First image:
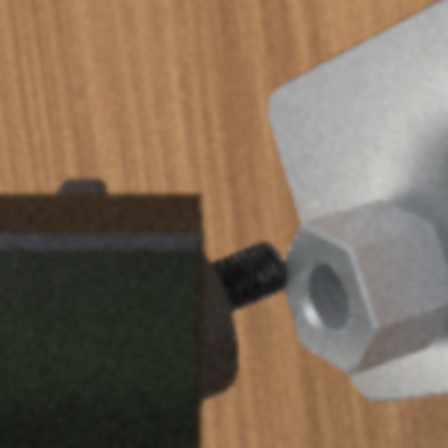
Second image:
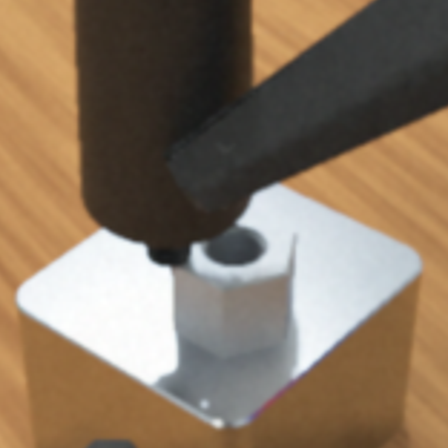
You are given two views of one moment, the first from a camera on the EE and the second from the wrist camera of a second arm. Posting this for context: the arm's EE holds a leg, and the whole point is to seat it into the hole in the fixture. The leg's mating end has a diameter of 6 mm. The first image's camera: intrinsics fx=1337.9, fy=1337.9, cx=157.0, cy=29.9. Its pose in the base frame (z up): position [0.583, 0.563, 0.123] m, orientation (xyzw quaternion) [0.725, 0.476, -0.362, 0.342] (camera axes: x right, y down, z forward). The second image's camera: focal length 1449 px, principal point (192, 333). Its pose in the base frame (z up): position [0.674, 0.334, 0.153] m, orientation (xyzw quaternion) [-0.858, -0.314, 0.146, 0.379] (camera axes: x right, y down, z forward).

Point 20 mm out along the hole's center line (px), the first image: (163, 350)
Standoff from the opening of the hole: 0.5 mm
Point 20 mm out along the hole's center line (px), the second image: (235, 108)
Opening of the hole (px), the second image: (234, 245)
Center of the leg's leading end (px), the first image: (273, 265)
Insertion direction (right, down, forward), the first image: [0.85, -0.15, 0.50]
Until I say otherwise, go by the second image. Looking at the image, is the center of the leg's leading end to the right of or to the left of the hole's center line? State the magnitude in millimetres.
Left, 8.0 mm
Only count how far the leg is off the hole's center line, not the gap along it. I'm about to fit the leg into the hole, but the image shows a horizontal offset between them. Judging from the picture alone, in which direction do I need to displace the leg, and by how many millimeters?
Right, 8.0 mm.
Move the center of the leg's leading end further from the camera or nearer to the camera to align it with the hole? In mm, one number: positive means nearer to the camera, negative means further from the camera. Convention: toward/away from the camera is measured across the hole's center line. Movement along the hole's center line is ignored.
-1.9
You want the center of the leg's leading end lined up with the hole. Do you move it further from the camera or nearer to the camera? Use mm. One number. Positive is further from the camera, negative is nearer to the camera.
1.9
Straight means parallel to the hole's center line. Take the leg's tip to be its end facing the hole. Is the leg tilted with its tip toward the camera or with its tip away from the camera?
It's tilted 8° with its tip away from the camera.
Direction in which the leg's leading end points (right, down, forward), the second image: [0.00, 0.65, 0.76]
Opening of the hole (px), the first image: (323, 298)
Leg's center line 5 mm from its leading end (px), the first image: (235, 281)
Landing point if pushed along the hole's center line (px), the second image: (169, 255)
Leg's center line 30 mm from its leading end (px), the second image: (164, 58)
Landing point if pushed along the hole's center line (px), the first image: (277, 264)
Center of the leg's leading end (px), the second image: (168, 252)
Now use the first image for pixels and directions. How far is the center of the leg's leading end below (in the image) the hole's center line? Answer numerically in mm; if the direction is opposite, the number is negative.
-4.9
